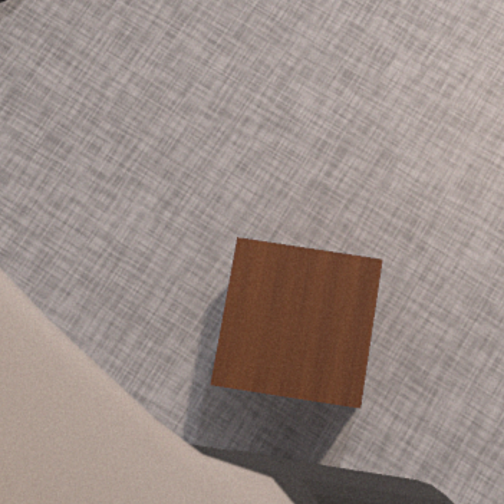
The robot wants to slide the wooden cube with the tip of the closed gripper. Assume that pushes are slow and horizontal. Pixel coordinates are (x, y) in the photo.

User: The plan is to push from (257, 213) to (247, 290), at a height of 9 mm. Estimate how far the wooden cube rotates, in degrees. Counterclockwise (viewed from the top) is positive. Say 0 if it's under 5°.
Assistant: 19
